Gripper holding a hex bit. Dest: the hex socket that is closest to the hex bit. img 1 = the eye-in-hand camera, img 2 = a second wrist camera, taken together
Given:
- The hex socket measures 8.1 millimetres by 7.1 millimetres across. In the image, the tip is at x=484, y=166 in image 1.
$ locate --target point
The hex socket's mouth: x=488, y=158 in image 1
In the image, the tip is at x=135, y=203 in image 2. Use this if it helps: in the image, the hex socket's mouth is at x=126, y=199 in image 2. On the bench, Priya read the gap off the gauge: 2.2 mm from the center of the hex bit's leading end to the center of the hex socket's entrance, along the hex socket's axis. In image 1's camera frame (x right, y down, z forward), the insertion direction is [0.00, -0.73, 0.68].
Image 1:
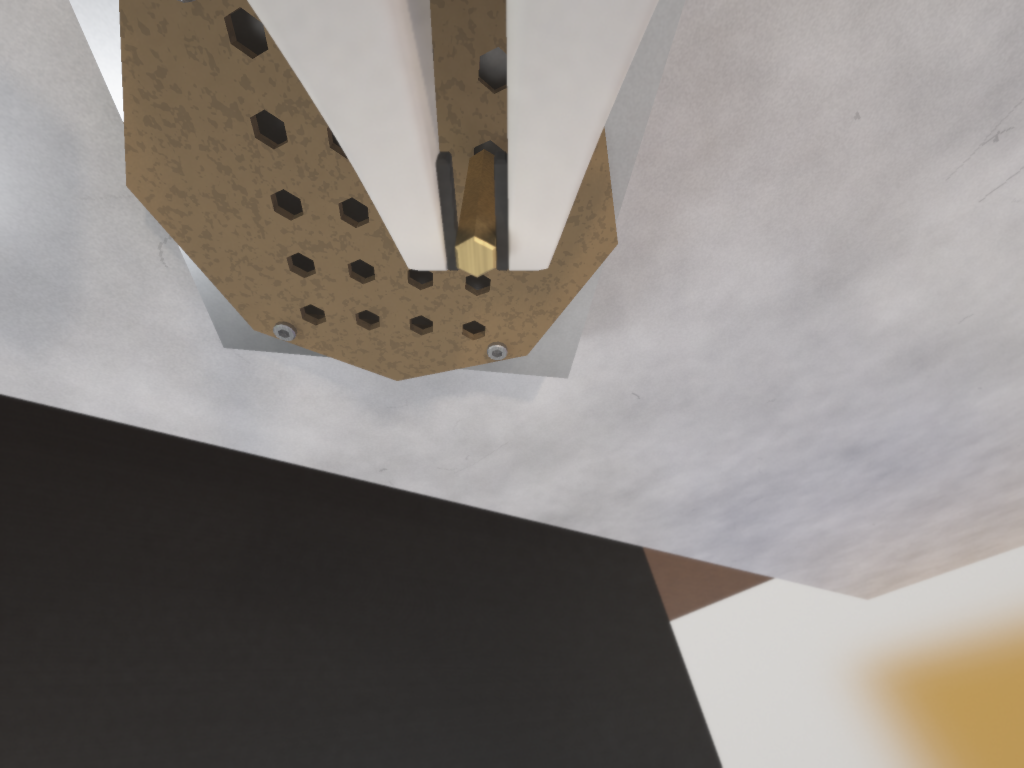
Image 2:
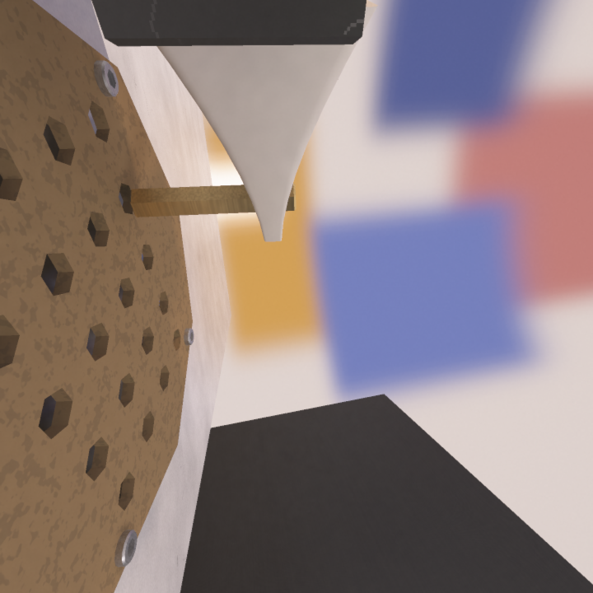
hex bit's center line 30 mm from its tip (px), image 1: x=478, y=230
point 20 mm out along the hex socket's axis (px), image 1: x=485, y=198
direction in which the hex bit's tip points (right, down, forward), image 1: [0.00, -0.72, 0.70]
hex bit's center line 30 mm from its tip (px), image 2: x=255, y=198
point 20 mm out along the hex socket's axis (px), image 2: x=207, y=197
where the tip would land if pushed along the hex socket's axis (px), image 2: x=127, y=203
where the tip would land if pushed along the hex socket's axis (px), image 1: x=485, y=162
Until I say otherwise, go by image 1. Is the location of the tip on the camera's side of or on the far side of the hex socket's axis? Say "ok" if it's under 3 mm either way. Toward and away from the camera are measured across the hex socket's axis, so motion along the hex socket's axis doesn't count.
ok
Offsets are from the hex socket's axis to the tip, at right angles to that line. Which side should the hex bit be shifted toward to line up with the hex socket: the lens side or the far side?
the lens side
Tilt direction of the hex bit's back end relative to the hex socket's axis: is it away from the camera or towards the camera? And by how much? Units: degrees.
towards, 1 degree
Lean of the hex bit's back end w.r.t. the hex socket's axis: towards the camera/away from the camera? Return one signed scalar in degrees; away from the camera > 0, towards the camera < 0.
-1
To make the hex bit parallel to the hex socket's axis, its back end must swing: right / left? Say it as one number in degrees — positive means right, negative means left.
0
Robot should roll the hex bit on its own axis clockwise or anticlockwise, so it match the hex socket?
clockwise
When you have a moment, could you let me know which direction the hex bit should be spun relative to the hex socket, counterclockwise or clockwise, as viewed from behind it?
Clockwise
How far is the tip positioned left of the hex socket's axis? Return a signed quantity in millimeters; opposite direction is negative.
1
